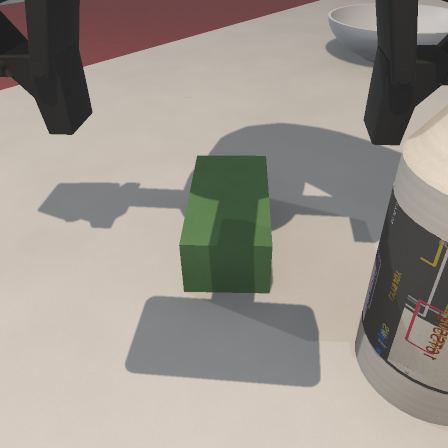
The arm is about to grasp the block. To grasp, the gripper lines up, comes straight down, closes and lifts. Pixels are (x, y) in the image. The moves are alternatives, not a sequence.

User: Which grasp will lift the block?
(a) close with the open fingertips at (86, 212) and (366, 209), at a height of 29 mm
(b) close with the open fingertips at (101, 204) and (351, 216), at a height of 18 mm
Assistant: (b)
